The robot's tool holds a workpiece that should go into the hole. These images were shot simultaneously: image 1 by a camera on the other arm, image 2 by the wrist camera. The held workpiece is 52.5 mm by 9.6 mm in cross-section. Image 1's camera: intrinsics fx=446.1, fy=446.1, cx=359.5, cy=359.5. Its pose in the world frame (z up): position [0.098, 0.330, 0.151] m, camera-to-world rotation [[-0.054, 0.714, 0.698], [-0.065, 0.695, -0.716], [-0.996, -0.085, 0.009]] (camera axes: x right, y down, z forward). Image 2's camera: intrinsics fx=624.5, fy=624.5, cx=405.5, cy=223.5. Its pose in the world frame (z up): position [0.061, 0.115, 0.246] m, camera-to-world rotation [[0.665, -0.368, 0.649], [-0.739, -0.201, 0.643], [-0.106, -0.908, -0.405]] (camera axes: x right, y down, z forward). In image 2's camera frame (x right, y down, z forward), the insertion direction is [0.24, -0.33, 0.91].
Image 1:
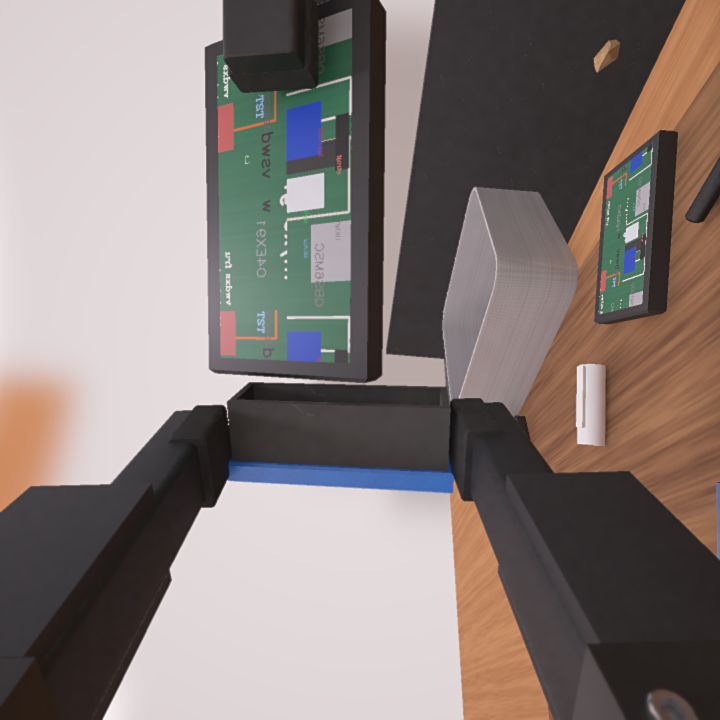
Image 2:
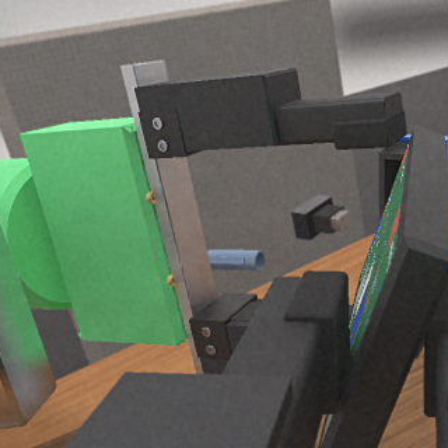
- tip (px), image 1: (290, 376)
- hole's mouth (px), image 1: (340, 393)
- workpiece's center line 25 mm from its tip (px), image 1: (290, 287)
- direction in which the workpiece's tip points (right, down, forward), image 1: [-0.01, 1.00, 0.06]
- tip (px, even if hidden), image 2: (400, 206)
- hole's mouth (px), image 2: (403, 242)
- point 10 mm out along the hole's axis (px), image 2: (395, 254)
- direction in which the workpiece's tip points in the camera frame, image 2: [0.03, -0.34, 0.94]
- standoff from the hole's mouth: 4.7 mm
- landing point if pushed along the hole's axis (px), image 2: (404, 202)
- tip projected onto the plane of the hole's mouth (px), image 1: (291, 392)
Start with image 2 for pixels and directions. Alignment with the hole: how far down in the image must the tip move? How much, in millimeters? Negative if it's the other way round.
14.1
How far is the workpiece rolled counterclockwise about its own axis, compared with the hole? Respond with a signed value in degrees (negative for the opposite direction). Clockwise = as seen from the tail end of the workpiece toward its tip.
-19.0
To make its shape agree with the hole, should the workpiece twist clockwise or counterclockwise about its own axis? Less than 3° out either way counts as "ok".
counterclockwise
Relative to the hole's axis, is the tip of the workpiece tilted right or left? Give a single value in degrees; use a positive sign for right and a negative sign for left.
-12.3
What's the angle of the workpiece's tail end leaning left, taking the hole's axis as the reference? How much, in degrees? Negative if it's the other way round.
-12.3
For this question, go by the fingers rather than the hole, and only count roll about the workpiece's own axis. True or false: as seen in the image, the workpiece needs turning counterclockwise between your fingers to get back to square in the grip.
True
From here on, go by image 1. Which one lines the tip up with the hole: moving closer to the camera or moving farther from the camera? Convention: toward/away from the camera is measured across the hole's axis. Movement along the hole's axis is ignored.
closer
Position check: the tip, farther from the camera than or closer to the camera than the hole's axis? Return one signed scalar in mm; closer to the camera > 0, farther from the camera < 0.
-3.5
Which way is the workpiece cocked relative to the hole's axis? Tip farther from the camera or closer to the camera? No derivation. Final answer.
closer
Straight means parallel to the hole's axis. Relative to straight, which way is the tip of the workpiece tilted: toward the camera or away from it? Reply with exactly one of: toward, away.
toward
